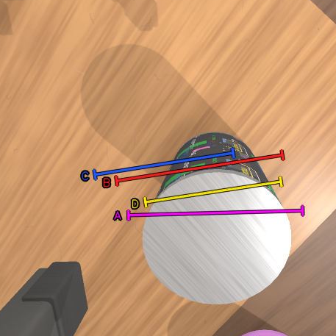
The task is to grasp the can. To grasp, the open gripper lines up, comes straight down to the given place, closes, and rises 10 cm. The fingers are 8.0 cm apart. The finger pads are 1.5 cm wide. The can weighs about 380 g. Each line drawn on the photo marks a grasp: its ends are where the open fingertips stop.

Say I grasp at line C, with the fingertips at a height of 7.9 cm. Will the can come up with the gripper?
No
